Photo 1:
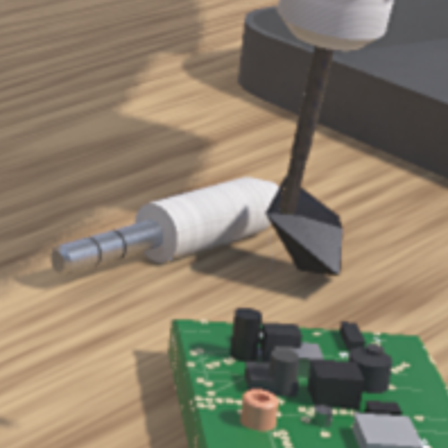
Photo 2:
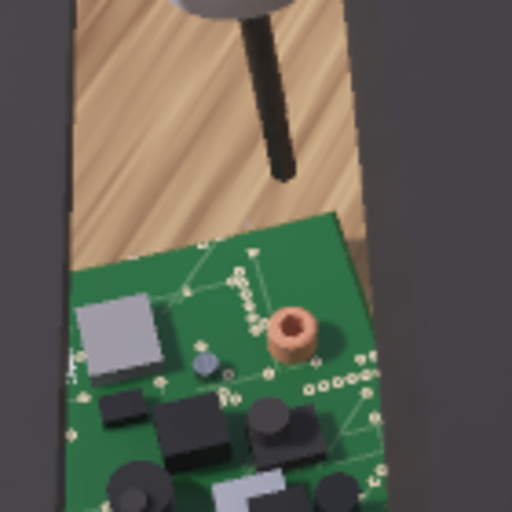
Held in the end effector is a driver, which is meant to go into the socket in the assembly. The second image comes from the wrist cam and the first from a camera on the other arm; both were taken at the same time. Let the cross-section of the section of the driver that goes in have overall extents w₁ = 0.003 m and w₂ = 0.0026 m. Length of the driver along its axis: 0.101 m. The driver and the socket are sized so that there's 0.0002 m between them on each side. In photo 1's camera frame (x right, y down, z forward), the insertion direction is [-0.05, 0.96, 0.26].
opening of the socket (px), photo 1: [260, 397]
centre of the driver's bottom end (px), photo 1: [286, 211]
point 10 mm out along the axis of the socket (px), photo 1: [267, 343]
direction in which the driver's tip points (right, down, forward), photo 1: [-0.13, 0.93, 0.33]
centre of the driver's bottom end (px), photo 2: [284, 172]
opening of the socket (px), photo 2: [292, 325]
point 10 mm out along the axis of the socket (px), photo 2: [291, 285]
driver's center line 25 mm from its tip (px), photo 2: [253, 15]
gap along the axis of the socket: 33.9 mm
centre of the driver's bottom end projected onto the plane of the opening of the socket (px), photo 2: [287, 326]
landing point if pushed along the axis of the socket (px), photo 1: [264, 397]
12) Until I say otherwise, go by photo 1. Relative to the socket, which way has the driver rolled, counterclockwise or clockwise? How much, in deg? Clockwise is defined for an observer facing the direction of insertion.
Hard to tell from this view: probably between 35° clockwise and 6° counterclockwise. I'd look again from closer, or from another side.
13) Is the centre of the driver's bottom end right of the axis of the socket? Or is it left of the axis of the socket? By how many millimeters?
right, 0.6 mm
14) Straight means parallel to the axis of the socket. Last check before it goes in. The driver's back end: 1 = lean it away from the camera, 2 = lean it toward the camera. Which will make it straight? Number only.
1
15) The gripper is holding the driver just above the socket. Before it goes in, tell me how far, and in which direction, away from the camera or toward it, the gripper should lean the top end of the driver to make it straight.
3 degrees, away from the camera
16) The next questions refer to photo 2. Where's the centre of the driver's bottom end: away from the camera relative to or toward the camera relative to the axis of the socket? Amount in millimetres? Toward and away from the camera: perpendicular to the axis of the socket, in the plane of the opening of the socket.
toward, 0.1 mm
